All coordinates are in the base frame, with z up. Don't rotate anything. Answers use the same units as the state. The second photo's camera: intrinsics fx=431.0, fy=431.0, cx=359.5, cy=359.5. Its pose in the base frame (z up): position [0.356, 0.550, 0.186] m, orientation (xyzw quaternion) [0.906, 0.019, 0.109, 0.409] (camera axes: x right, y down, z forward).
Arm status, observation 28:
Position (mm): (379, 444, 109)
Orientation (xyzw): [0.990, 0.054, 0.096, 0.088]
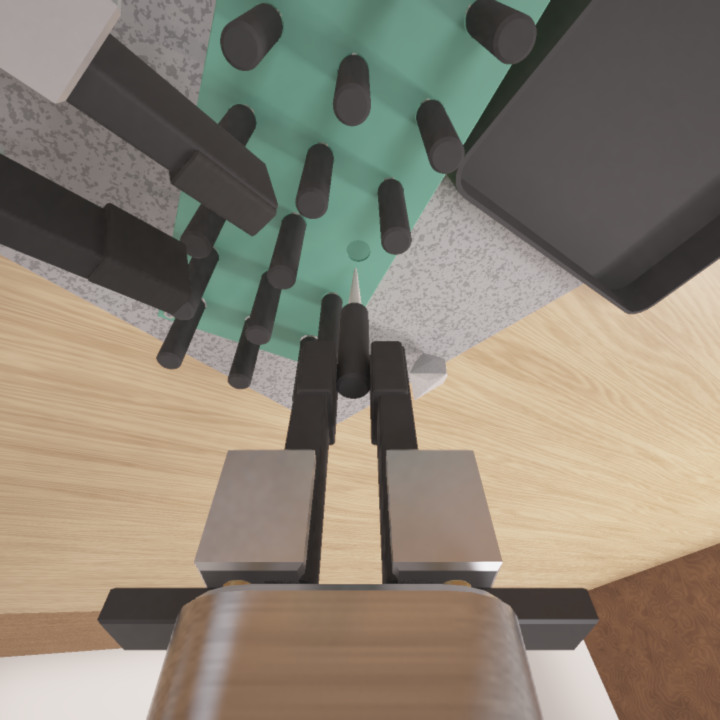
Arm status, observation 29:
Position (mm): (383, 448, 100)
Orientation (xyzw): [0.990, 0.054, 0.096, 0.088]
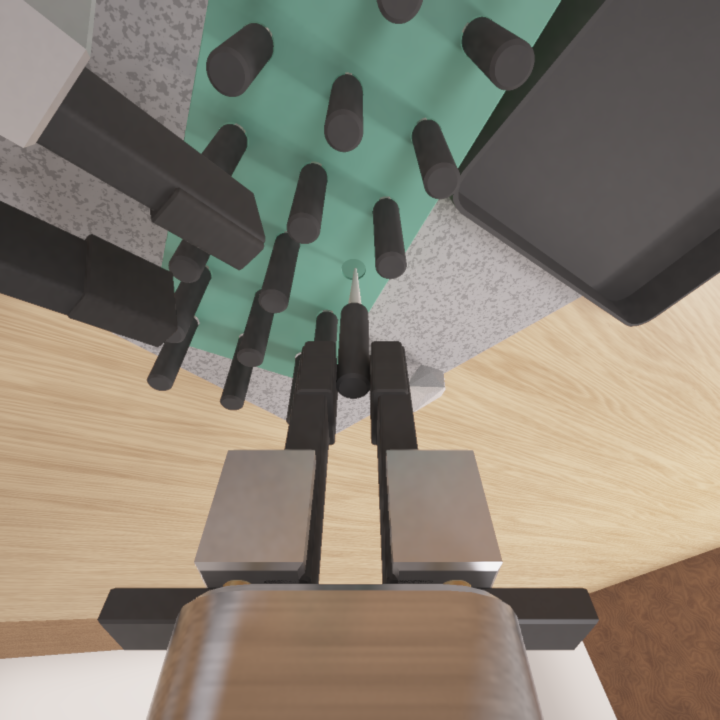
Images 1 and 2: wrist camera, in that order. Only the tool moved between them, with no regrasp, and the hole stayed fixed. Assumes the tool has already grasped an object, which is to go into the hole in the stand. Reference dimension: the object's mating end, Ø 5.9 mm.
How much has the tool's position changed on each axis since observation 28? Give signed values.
(4, 4, -9)
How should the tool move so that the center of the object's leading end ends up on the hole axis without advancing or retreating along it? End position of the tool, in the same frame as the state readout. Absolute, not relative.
(382, 447, 100)
